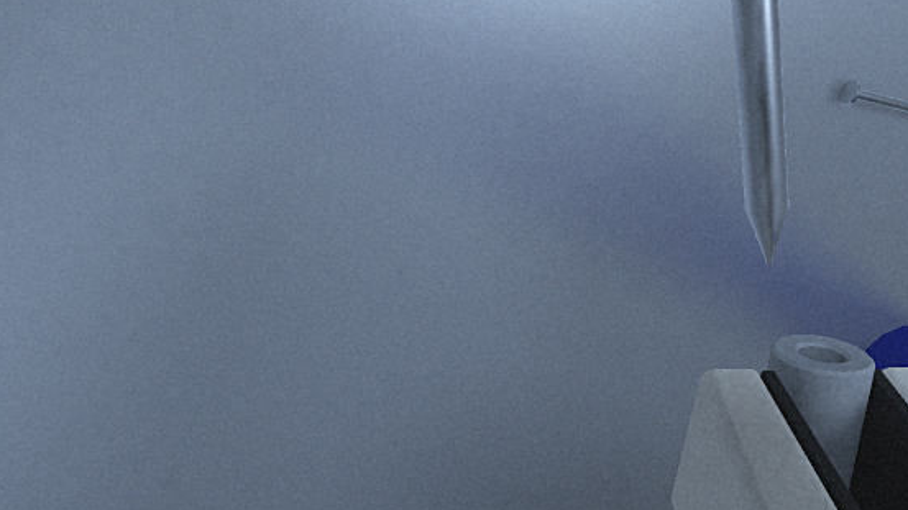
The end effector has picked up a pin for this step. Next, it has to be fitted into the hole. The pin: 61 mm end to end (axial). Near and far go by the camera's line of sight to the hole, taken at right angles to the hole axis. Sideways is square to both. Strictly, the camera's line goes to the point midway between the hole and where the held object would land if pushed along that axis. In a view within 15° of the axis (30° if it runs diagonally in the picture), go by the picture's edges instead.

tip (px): (769, 263)
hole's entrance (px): (822, 352)
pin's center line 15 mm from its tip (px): (762, 128)
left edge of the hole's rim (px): (798, 347)
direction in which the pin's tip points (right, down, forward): [0.20, 0.93, 0.31]
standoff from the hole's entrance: 9.0 mm
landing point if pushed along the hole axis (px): (757, 338)
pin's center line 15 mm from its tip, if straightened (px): (792, 125)
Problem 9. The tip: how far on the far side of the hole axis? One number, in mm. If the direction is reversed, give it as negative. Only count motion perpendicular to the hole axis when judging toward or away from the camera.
+0.4
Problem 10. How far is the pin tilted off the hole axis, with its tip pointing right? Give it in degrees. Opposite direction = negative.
+10
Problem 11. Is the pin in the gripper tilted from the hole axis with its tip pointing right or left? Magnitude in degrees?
right, 10°
